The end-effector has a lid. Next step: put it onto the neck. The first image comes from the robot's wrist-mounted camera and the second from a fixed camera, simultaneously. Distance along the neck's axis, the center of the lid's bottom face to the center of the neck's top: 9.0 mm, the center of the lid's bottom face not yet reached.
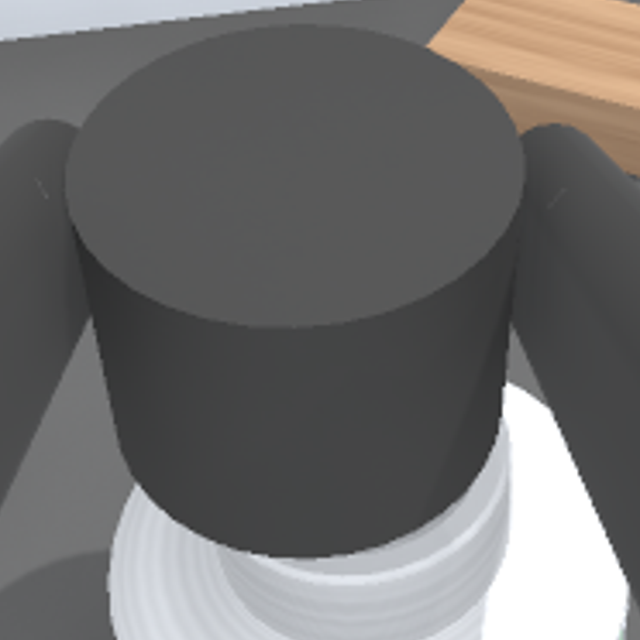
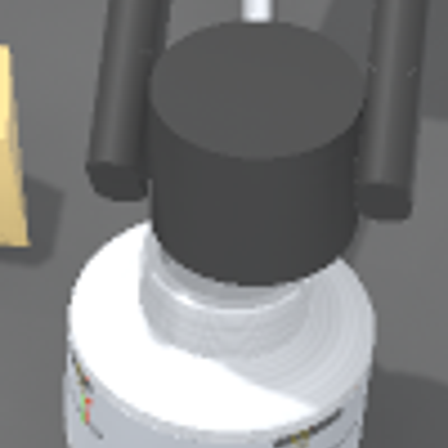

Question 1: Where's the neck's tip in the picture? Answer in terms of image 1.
x=353, y=444
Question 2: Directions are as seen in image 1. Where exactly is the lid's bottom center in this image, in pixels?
x=308, y=392
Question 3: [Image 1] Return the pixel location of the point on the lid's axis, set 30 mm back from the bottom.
x=294, y=160
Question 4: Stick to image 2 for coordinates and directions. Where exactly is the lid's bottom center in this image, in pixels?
x=253, y=215
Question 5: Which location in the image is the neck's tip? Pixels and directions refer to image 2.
x=229, y=249
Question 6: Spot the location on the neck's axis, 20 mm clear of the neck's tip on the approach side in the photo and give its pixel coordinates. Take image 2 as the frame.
x=237, y=169
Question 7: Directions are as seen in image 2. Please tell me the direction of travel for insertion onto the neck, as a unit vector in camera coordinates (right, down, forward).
[-0.05, 0.74, 0.67]
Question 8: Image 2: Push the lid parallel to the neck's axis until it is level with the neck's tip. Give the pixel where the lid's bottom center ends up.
x=249, y=251
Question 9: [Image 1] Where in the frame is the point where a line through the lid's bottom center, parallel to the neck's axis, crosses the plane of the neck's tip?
x=316, y=449
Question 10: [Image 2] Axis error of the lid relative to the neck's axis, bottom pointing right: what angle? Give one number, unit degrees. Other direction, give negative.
3.4
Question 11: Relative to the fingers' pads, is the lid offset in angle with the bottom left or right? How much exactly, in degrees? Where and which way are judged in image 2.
left, 2.6°
